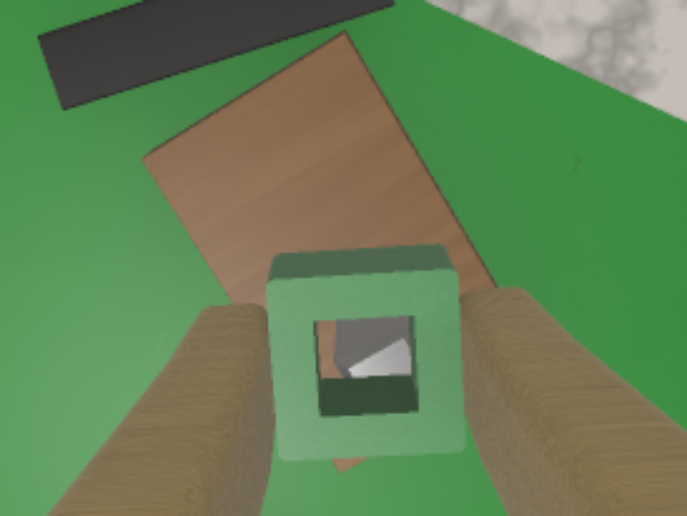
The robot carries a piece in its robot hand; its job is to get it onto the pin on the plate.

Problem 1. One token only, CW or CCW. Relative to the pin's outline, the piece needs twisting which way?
CCW
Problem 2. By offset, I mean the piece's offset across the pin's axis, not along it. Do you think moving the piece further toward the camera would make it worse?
Yes
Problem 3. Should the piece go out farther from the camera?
Yes
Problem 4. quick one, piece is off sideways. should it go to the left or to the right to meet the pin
to the right
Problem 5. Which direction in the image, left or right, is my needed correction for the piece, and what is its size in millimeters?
Right, 3.6 mm
